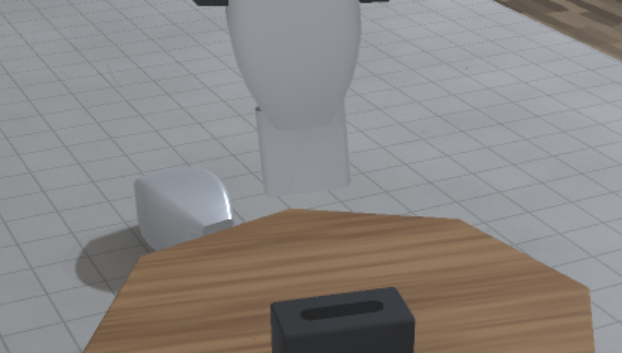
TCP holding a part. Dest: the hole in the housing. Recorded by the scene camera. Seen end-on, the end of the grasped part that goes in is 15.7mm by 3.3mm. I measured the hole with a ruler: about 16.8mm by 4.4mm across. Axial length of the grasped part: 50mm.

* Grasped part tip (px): (307, 189)
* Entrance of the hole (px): (342, 310)
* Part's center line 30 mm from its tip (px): (292, 21)
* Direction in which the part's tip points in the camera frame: [0.07, 0.87, 0.49]
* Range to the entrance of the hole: 22.6 cm
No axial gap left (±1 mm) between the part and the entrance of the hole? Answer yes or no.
No
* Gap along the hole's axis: 26.4 mm
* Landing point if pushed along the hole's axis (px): (309, 315)
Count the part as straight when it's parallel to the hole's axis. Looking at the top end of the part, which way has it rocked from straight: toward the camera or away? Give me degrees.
Away from the camera, 4°
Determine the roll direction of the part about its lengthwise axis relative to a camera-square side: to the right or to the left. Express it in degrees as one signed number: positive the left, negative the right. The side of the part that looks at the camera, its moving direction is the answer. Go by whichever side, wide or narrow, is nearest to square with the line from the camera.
-4
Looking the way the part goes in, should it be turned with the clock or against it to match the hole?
Against it
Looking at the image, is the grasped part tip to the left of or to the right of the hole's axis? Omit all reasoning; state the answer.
Left
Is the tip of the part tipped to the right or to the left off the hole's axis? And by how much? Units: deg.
Right, 4°
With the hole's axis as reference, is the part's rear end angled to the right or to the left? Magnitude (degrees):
Left, 4°
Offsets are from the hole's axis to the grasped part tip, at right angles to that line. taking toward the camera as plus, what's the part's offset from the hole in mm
+1.9 mm
